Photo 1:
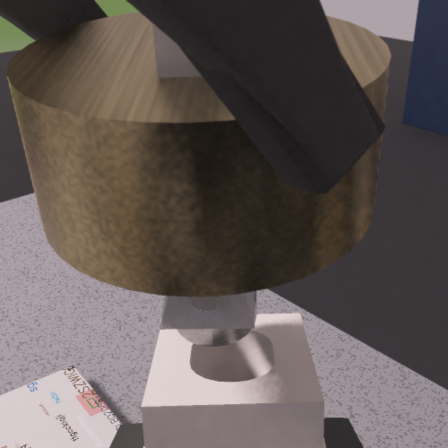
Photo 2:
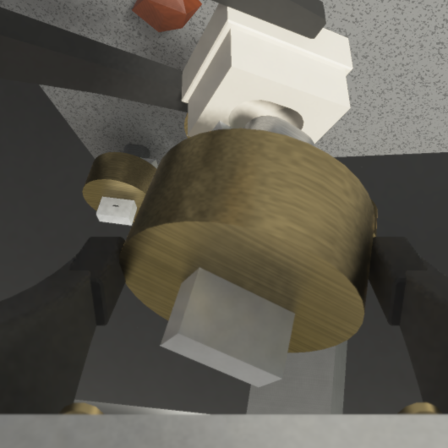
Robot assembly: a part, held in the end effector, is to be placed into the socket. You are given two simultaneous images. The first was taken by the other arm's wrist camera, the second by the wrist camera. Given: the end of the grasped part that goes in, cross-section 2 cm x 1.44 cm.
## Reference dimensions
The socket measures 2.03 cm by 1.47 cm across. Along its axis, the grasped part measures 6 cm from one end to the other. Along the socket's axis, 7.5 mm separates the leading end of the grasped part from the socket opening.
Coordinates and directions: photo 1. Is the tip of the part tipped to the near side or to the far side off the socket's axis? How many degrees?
far side, 16 degrees
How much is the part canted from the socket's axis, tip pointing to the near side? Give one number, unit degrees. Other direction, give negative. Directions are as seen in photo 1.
-16
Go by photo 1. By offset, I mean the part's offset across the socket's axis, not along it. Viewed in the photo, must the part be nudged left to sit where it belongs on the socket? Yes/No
No
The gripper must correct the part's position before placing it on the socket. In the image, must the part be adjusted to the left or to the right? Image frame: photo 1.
To the right
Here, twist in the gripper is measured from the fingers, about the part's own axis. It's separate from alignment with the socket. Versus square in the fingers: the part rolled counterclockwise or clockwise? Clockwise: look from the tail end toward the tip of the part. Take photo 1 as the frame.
clockwise
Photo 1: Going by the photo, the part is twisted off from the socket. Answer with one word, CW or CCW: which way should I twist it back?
CCW
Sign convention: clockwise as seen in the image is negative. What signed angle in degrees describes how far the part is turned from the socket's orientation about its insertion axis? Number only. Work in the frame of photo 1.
-2
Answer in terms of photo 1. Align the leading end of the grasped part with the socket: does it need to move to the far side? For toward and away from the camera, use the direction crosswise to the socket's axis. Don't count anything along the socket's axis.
no
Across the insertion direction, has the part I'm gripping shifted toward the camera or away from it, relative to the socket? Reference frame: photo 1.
It has shifted away from the camera.
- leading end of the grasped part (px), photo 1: [215, 309]
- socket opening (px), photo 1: [232, 353]
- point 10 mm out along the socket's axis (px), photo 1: [230, 300]
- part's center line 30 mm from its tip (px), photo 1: [206, 154]
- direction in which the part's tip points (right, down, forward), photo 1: [0.03, 0.83, 0.55]
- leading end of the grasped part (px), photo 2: [280, 142]
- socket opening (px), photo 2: [266, 122]
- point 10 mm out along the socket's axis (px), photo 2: [268, 153]
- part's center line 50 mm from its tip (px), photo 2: [233, 317]
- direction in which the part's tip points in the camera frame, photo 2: [0.22, -0.81, 0.55]
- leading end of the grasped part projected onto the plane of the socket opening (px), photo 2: [278, 118]
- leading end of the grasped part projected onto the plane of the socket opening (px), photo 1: [217, 348]
